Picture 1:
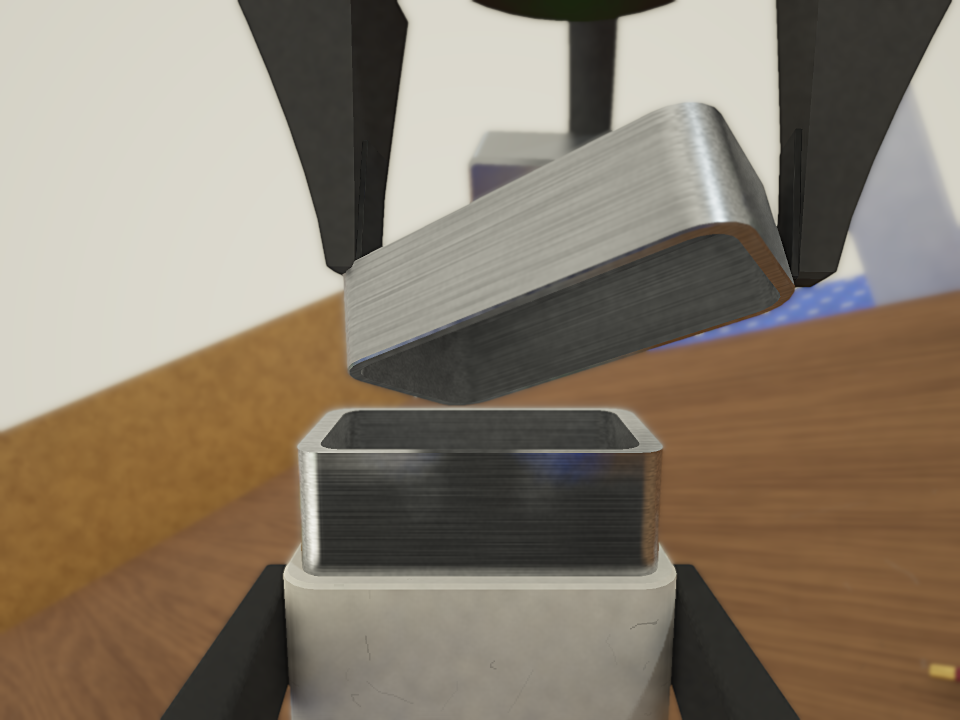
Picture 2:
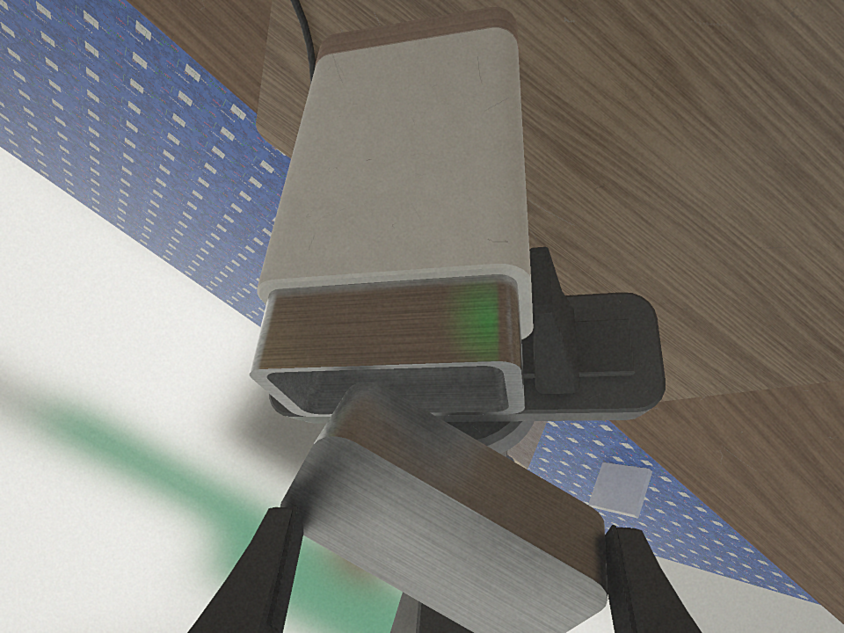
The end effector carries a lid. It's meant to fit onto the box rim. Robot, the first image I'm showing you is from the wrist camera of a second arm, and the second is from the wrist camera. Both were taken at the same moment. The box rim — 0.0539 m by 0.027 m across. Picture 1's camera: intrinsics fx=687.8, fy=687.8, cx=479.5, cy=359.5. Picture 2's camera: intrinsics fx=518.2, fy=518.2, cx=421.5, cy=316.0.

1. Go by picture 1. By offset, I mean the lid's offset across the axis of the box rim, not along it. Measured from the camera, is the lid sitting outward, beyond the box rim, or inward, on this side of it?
Inward

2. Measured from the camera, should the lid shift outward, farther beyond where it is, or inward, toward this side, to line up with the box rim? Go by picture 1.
Outward

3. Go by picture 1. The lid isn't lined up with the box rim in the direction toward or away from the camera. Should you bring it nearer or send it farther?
Farther

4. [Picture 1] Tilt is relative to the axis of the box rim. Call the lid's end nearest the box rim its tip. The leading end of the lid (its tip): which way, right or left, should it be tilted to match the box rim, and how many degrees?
Left, 8°

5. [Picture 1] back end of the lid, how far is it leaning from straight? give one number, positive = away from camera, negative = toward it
+30°

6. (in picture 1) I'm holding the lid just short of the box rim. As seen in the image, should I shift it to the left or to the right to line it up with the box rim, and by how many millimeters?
To the left, 11.8 mm

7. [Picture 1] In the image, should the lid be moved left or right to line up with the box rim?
Left
